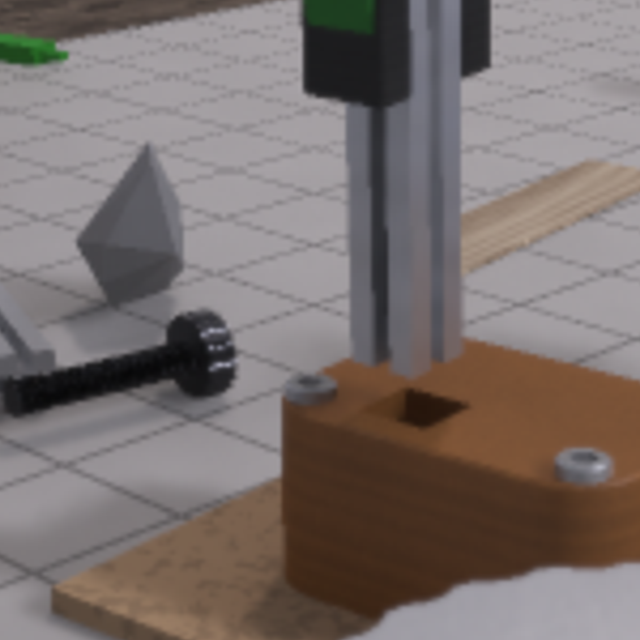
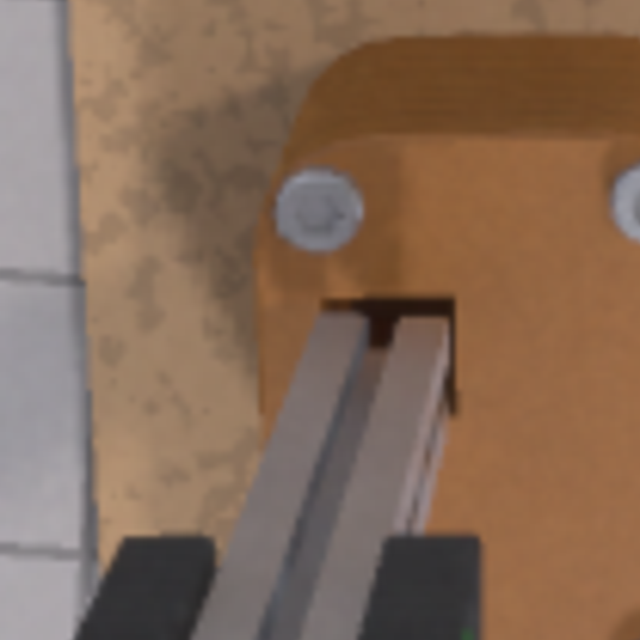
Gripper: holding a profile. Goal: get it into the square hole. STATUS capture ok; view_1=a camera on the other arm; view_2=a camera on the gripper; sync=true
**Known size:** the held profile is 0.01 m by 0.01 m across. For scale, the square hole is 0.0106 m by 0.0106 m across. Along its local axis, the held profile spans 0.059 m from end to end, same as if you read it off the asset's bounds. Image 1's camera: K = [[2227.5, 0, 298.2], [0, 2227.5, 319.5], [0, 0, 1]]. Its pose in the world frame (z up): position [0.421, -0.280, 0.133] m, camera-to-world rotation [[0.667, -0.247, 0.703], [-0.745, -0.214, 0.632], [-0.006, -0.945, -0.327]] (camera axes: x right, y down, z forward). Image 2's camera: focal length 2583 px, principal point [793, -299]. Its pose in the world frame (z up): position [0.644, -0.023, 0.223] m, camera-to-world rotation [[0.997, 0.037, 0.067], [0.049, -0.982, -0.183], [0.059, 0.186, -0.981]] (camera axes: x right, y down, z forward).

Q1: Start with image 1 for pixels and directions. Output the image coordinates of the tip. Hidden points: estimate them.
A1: [406, 357]
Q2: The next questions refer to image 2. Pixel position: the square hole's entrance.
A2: [389, 358]
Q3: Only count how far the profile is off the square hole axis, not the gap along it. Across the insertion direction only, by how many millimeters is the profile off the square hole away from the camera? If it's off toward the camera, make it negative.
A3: -1 mm
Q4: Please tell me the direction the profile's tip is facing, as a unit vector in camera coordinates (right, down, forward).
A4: [-0.02, -0.19, 0.98]
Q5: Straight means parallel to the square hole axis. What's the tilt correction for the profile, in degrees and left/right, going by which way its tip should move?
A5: 2° left
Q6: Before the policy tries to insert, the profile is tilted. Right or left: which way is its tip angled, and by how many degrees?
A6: Right, 2 degrees
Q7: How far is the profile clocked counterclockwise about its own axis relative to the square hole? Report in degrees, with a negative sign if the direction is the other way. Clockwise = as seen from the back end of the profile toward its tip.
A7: -3
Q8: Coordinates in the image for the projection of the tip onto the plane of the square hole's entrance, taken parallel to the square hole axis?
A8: [390, 341]
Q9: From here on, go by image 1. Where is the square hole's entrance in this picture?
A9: [415, 407]
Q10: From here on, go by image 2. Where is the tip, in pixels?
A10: [382, 376]
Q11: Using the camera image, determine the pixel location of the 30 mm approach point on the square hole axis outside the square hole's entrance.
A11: [347, 549]
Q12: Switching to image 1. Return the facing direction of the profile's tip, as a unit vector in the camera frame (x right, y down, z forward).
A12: [0.03, 0.93, 0.35]
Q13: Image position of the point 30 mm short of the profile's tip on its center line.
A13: [403, 129]
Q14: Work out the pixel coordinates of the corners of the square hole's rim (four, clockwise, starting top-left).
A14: [357, 410], [406, 387], [472, 405], [424, 429]
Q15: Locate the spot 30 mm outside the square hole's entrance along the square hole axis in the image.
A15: [417, 180]
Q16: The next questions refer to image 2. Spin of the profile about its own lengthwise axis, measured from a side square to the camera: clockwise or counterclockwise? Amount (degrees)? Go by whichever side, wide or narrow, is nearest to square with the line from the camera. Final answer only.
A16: counterclockwise, 15°
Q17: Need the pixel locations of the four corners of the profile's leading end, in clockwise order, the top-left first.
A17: [317, 313], [449, 318], [446, 438], [316, 434]
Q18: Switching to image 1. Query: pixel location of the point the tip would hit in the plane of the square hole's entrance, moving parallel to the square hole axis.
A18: [406, 404]
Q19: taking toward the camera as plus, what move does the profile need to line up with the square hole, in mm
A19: +1 mm
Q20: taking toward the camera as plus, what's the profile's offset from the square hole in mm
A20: -1 mm
